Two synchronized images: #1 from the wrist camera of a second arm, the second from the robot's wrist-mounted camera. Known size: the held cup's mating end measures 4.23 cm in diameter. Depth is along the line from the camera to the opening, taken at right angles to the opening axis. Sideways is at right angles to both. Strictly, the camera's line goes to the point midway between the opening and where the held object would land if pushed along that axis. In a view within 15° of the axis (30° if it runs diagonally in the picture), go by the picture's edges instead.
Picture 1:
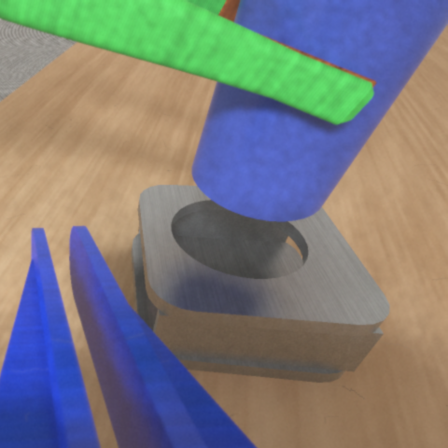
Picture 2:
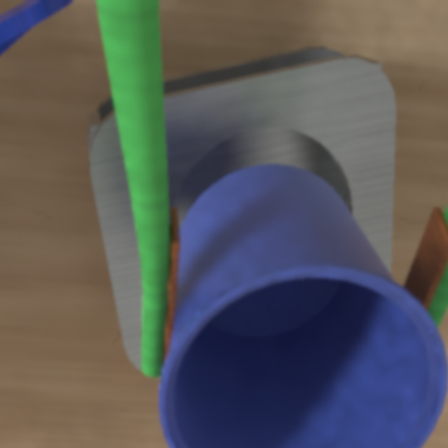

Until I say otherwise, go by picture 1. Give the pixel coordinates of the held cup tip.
(255, 179)
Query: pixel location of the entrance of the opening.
(236, 234)
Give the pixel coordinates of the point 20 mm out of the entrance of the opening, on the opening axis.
(251, 191)
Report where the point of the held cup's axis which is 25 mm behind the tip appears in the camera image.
(286, 112)
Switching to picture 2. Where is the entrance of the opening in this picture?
(260, 228)
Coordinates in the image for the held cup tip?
(262, 257)
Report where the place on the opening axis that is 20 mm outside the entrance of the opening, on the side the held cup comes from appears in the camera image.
(276, 252)
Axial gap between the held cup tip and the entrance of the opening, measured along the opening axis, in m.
0.028 m
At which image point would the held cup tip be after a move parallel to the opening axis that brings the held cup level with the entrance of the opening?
(241, 224)
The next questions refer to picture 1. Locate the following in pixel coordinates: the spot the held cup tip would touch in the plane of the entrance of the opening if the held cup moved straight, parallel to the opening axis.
(233, 242)
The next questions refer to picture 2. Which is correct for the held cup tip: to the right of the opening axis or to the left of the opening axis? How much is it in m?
0.005 m left
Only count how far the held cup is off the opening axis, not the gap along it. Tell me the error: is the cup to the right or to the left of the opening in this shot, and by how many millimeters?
To the left, 5 millimeters
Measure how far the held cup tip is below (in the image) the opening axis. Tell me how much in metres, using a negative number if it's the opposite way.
-0.001
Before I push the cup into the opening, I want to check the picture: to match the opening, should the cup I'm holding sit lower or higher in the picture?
lower
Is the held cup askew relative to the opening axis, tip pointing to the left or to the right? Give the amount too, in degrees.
6 deg right
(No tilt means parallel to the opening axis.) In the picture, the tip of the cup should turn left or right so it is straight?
left
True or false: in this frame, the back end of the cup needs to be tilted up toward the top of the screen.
True
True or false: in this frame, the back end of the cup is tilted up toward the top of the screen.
False
